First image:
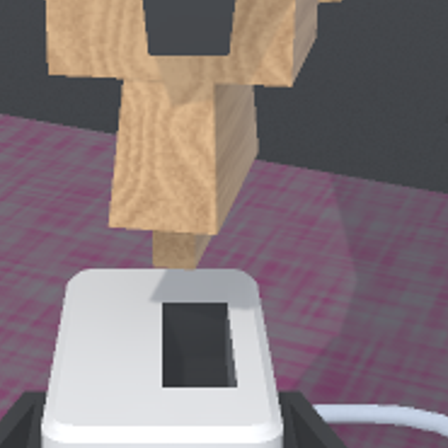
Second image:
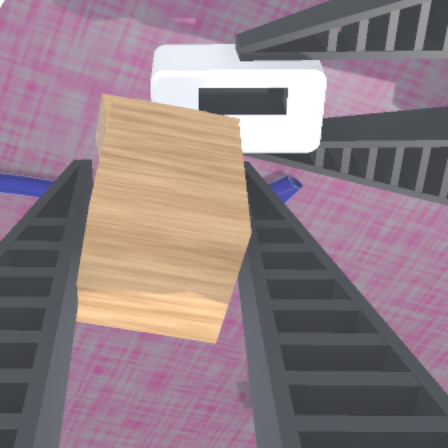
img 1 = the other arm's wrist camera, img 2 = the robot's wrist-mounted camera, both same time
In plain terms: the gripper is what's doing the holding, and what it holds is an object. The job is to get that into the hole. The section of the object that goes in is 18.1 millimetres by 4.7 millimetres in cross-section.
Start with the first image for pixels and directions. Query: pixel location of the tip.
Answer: [189, 241]
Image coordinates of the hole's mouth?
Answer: [197, 341]
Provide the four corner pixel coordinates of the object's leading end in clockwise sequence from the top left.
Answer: [184, 215], [220, 218], [194, 270], [154, 267]
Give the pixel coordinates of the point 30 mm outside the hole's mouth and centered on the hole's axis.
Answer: [200, 52]
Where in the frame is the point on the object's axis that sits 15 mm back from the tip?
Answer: [190, 113]
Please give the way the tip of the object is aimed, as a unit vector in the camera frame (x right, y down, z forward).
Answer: [0.00, 0.91, 0.41]
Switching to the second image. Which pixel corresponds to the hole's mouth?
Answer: [242, 101]
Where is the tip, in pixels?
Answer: [168, 113]
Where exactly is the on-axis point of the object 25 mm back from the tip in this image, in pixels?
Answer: [163, 175]
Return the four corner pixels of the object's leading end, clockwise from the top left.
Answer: [132, 98], [207, 111], [202, 128], [129, 115]
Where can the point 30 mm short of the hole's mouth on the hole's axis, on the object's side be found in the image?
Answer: [252, 174]
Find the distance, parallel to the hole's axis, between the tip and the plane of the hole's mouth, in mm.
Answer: 4.6 mm
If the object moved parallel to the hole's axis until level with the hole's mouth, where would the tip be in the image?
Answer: [168, 103]
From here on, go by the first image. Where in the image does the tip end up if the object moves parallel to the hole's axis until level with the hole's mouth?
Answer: [188, 278]
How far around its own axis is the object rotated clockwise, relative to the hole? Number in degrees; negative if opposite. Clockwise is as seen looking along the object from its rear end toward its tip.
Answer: 12
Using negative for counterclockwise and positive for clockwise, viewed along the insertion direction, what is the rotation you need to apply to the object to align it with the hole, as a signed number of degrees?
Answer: -12°
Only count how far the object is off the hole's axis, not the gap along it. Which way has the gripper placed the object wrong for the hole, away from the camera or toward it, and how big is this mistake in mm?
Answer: Away from the camera, 17.2 mm.
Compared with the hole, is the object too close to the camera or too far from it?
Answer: Too far
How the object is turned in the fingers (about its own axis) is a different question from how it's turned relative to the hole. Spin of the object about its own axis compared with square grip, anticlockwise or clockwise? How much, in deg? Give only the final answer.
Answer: 10° clockwise
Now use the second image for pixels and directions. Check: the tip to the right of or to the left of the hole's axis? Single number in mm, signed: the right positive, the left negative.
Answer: -17.2
